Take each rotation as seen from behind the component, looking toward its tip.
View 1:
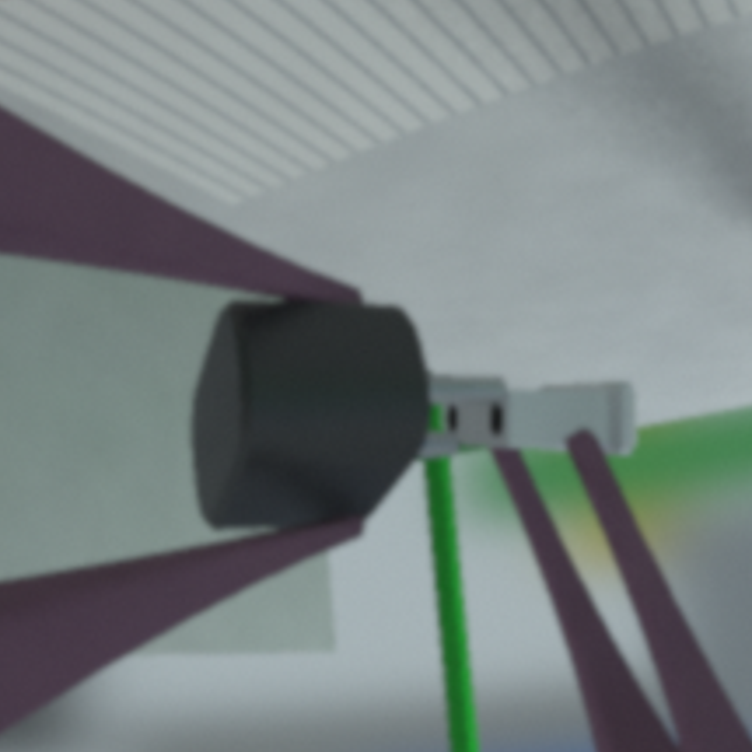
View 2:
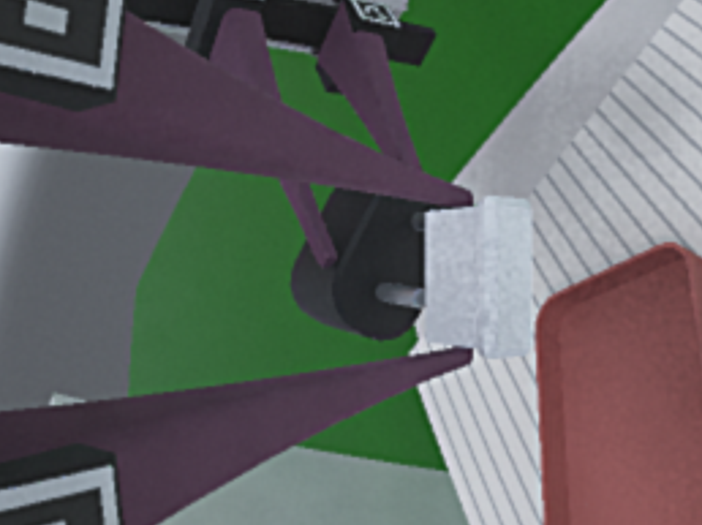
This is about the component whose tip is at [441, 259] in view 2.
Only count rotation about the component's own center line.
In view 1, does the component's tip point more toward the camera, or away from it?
Away
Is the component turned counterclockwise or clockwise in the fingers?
Counterclockwise
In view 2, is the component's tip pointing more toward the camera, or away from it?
Toward
